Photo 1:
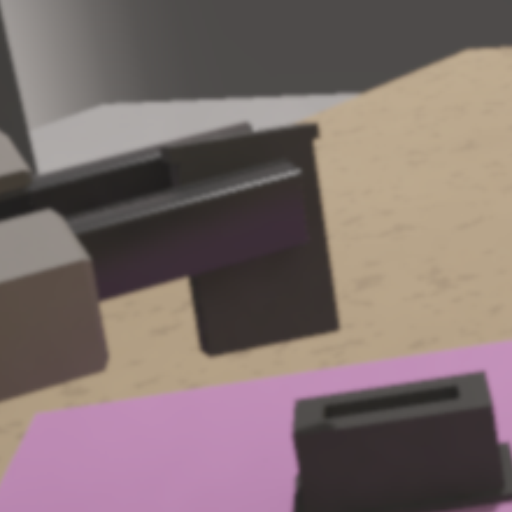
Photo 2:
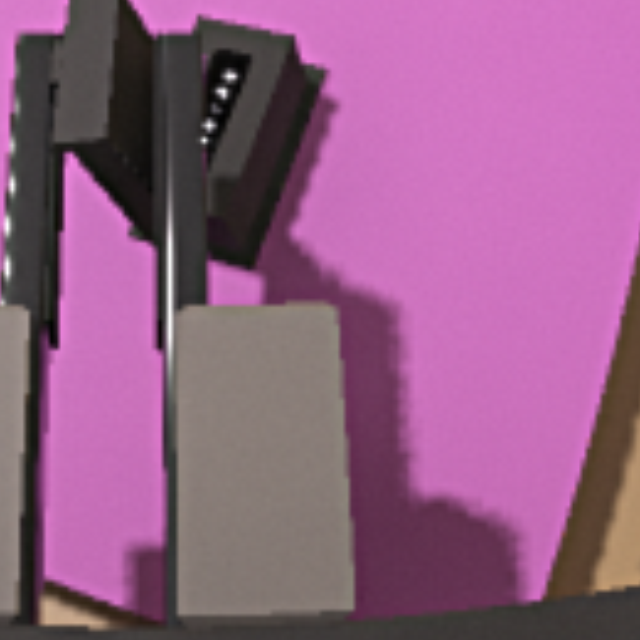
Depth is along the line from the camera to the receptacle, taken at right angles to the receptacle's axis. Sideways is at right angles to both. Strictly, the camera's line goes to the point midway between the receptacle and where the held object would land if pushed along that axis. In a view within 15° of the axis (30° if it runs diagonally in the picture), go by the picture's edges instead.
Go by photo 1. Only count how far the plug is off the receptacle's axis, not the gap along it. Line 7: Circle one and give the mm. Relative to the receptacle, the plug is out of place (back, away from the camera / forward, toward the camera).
Forward, toward the camera, 3.3 mm
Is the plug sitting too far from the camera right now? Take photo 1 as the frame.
No
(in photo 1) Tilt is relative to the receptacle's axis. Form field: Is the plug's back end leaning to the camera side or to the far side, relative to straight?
The back end leans 7° to the far side.
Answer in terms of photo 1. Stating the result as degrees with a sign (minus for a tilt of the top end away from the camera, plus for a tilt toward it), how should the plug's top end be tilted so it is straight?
+7°
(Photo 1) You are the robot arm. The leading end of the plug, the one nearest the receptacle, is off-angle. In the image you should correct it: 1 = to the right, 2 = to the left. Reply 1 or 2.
1
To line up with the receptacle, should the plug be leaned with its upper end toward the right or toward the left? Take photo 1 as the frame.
Its upper end should be leaned toward the left.
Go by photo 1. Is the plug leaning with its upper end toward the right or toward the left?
Its upper end is leaning toward the right.
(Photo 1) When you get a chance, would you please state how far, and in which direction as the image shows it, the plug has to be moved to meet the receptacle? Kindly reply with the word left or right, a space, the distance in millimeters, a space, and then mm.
right 14.2 mm
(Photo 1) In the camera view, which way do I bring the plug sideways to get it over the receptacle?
To the right
